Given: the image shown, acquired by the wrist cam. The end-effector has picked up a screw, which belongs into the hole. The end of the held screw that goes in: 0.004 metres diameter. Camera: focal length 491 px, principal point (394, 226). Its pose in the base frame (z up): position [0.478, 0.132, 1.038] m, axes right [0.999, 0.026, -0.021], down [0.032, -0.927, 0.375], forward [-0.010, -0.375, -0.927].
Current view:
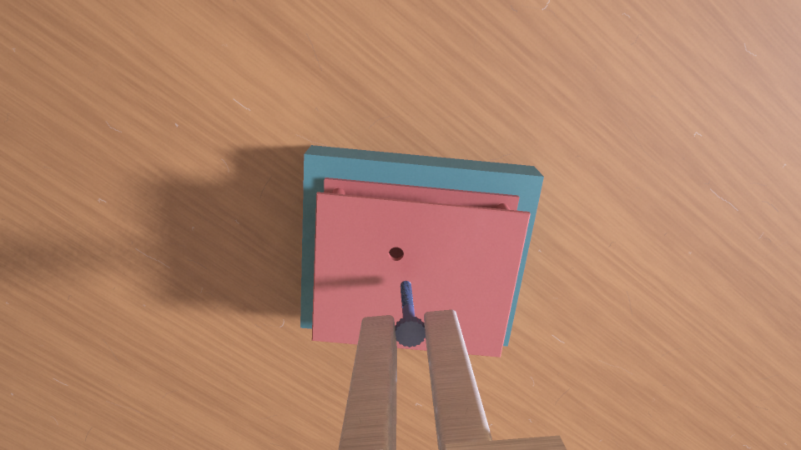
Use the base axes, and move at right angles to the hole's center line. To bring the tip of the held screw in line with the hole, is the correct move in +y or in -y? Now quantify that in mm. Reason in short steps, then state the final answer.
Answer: Move right ≈ -3.6 mm, along [1.00, 0.01, 0.00]
Move away from the camera ≈ -9.9 mm, along [0.01, -1.00, 0.00]
y: -3.6 × 0.01 + -9.9 × -1.0 = 9.9 mm
Answer: +y, 9.9 mm
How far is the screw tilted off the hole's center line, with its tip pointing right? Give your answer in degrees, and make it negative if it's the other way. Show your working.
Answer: Tip at (405, 285)
20 mm back along its center line: (408, 318)
If it were straight, that would be at (405, 316)
The difference has a component of 3.3 px right
At about 3.19 px/mm, that's 3.3 / 3.19 = 1.0 mm
Its back end leans asin(1.0 / 20) = 3° that way, so its tip points left
Answer: -3
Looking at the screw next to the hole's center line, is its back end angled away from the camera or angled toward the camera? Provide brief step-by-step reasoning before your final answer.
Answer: Tip at (405, 285)
20 mm back along its center line: (408, 318)
If it were straight, that would be at (405, 316)
The difference has a component of 2.5 px away from the camera
At about 2.74 px/mm, that's 2.5 / 2.74 = 0.9 mm
Its back end leans asin(0.9 / 20) = 3° that way, so its tip points toward the camera
Answer: away
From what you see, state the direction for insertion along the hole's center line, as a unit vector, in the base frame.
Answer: [0.00, 0.00, -1.00]
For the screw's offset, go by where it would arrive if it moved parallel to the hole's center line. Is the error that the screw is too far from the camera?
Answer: Yes
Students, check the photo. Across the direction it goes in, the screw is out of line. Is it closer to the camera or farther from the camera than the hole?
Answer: Farther
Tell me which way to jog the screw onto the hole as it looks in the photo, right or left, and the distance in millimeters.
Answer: Left, 3.6 millimeters
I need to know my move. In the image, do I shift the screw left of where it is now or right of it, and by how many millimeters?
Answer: Left of it, 3.6 mm
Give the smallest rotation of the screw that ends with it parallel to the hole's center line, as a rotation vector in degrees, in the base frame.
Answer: [-3, -3, 0]
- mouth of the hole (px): (396, 254)
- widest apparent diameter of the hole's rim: 15 px
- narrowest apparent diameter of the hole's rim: 14 px
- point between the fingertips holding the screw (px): (410, 330)
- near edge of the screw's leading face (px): (405, 280)
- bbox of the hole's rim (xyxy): [388, 247, 403, 260]
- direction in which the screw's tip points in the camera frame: [-0.03, -0.42, 0.91]
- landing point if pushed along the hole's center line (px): (405, 279)
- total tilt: 4 deg
